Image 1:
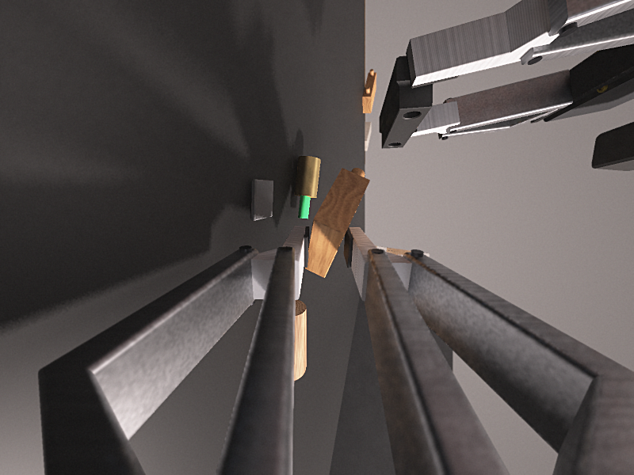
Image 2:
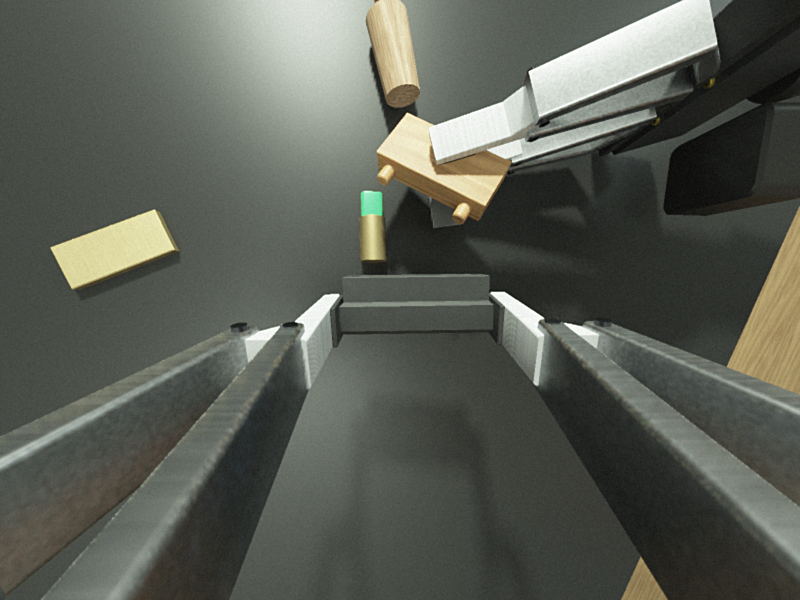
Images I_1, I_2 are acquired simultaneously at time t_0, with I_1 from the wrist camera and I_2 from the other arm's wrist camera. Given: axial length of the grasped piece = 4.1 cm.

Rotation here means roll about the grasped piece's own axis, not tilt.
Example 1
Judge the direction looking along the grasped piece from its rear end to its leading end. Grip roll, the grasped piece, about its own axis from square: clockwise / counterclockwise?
clockwise
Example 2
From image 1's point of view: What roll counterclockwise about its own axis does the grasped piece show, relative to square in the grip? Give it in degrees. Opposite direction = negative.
-6
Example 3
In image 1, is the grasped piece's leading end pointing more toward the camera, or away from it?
away
